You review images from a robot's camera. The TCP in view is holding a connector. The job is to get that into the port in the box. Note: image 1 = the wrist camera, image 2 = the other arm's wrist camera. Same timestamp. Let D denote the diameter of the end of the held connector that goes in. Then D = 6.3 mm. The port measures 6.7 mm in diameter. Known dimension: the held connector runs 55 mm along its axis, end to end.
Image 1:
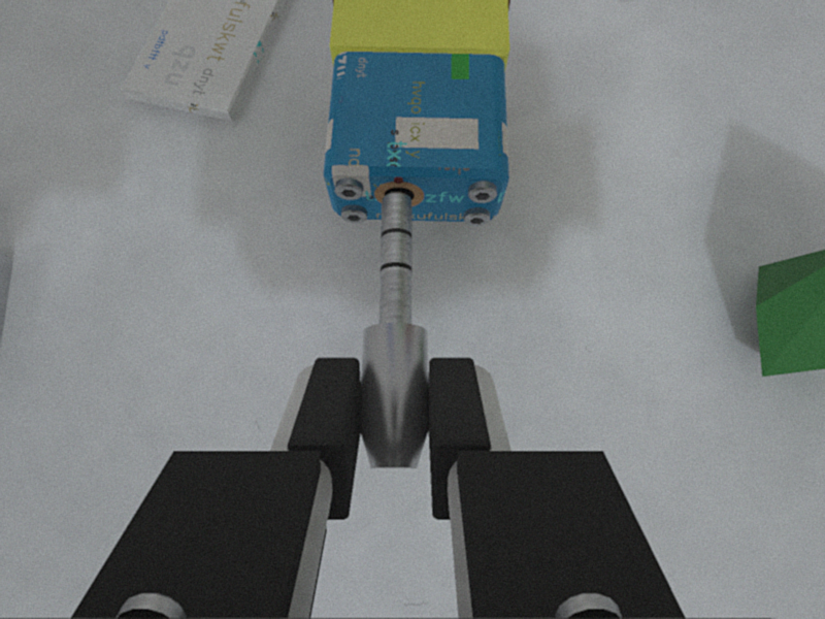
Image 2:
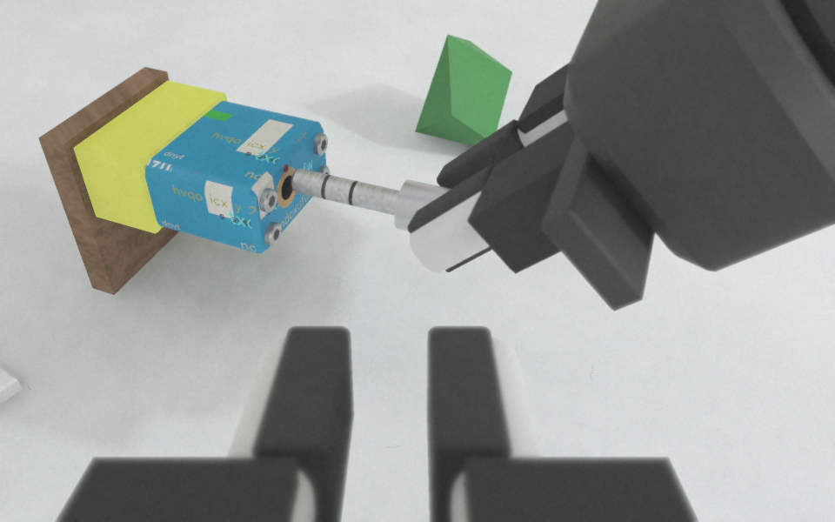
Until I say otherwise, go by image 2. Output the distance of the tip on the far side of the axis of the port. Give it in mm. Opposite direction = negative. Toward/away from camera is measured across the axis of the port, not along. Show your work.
Image 2: tip at (294, 179), port at (287, 187)
Image 1: tip at (396, 197), port at (399, 195)
Let g be the gap along the axis, d the offset away from image 2's camera, and s the offset downward in image 2
s ≈ -2.5 mm
In image 2 it looks 1.3 mm out along the axis: 0.9 g + 0.44 d = 1.3
In image 1 it looks -0.5 mm across the axis (right is positive): 0.81 d - 0.59 s = -0.5
Solving: g = 2.6 mm, d = -2.4 mm
Answer: -2.4
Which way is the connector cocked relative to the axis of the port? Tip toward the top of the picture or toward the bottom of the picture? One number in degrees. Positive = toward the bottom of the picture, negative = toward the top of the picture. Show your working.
Tip at (294, 179)
30 mm back along its center line: (403, 204)
If it were straight, that would be at (402, 206)
The difference has a component of 2.1 px toward the top of the picture
At about 4.04 px/mm, that's 2.1 / 4.04 = 0.5 mm
Its back end leans asin(0.5 / 30) = 1° that way, so its tip points toward the bottom of the picture
Answer: +1
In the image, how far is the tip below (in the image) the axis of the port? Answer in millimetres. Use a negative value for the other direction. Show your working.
Tip at (294, 179), port at (287, 187)
Gap along the axis ≈ 2.7 mm
Pushed straight in, it lands at (285, 177)
Its miss has a component of 9.5 px toward the top of the picture
Scale that way ≈ 3.83 px/mm
Offset = 9.5 / 3.83 = 2.5 mm
Answer: -2.5
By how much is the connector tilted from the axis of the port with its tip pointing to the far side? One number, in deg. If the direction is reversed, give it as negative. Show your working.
Tip at (294, 179)
30 mm back along its center line: (403, 204)
If it were straight, that would be at (402, 206)
The difference has a component of 0.7 px to the far side
At about 1.21 px/mm, that's 0.7 / 1.21 = 0.6 mm
Its back end leans asin(0.6 / 30) = 1° that way, so its tip points to the near side
Answer: -1
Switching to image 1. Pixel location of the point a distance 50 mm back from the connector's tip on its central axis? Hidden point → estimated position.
(394, 438)
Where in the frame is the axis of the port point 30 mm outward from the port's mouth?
(394, 325)
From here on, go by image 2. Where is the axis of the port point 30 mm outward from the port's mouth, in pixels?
(392, 214)
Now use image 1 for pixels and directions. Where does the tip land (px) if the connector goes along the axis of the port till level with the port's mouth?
(397, 186)
